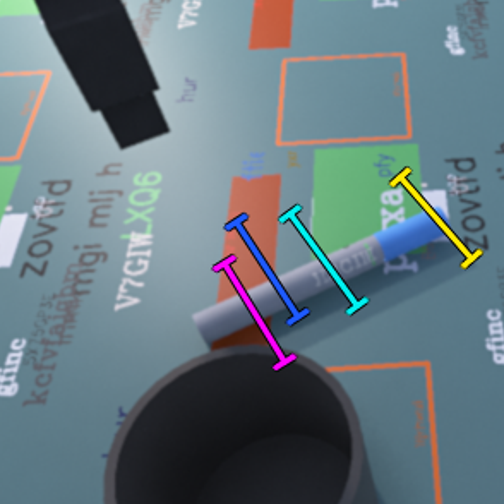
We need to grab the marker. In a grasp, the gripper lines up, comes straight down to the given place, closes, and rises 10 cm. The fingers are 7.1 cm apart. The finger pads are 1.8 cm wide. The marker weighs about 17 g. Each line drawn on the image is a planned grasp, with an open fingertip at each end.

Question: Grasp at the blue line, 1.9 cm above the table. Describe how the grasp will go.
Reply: The fingers miss it, and close on air.
